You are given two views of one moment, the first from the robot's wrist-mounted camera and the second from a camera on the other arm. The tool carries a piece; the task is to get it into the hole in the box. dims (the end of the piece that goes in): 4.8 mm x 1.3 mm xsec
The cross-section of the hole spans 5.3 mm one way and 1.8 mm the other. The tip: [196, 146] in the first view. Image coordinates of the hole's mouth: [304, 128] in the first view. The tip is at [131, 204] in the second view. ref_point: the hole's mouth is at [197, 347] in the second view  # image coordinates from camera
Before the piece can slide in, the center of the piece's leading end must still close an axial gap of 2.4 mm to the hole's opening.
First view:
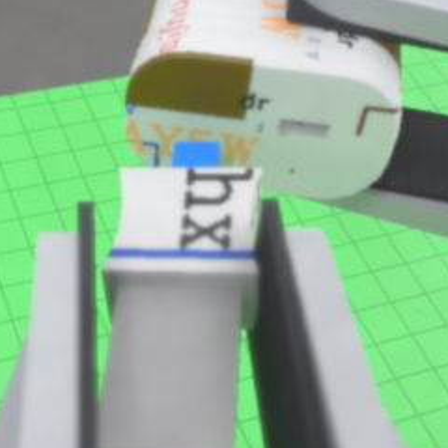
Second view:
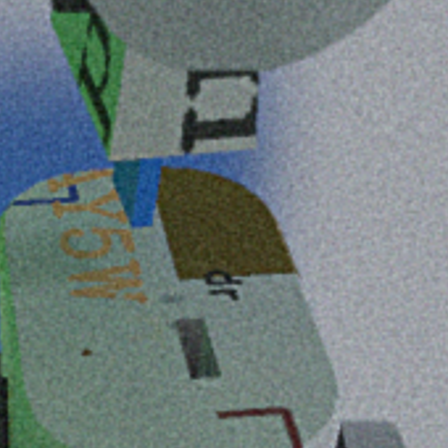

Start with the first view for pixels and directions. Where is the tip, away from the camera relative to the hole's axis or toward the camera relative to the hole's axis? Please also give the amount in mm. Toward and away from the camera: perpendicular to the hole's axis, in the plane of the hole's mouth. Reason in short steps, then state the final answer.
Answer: The first view: tip at [196, 146], hole at [304, 128]
The second view: tip at [131, 204], hole at [197, 347]
Let g be the gap along the axis, d the offset away from the first view's camera, and s the offset to the right in the first view
s ≈ -11.0 mm
In the first view it looks 2.5 mm out along the axis: 0.65 g + 0.76 d + 0.07 s = 2.5
In the second view it looks 8.2 mm out along the axis: 0.78 g - 0.17 d - 0.61 s = 8.2
Solving: g = 2.4 mm, d = 2.2 mm
Answer: Away, 2.2 mm
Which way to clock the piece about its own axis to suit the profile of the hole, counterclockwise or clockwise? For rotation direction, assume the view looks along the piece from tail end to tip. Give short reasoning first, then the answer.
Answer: Across its tip, its midline runs from [175, 146] to [219, 146]
Matched to the hole, that would run from [175, 144] to [219, 148]
So it's rolled about 7° counterclockwise
Answer: Clockwise
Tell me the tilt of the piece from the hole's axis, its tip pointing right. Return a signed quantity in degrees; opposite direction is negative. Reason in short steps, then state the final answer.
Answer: Tip at [196, 146]
30 mm back along its center line: [172, 370]
If it were straight, that would be at [149, 377]
The difference has a component of 23.5 px right
At about 11.4 px/mm, that's 23.5 / 11.4 = 2.1 mm
Its tail end leans asin(2.1 / 30) = 4° that way, so its tip points left
Answer: -4
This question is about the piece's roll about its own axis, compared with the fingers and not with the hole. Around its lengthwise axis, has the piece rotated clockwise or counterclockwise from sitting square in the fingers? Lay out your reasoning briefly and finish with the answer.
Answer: Across its tip, its midline runs from [175, 146] to [219, 146]
Square in the fingers, that would run from [175, 144] to [219, 148]
So it's rolled about 7° counterclockwise
Answer: Counterclockwise
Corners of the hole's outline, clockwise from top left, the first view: [280, 118], [330, 125], [327, 138], [277, 131]
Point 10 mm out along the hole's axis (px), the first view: [296, 195]
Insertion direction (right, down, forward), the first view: [0.19, -0.81, 0.56]
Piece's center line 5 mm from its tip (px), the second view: [141, 131]
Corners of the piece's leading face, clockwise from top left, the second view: [111, 181], [131, 179], [151, 227], [131, 229]
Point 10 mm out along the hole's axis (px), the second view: [216, 191]
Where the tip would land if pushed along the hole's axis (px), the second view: [129, 238]
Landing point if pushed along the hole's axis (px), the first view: [200, 131]
